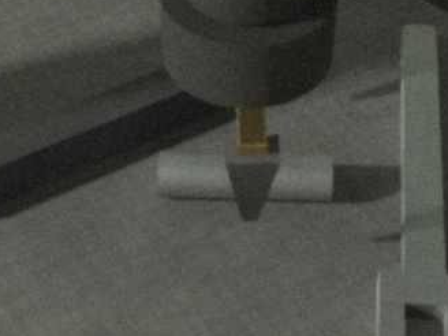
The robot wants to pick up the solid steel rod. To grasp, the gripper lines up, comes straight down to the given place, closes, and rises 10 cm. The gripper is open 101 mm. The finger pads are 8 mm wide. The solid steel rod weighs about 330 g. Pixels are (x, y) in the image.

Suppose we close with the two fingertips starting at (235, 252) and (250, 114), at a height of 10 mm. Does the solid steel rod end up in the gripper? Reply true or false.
true
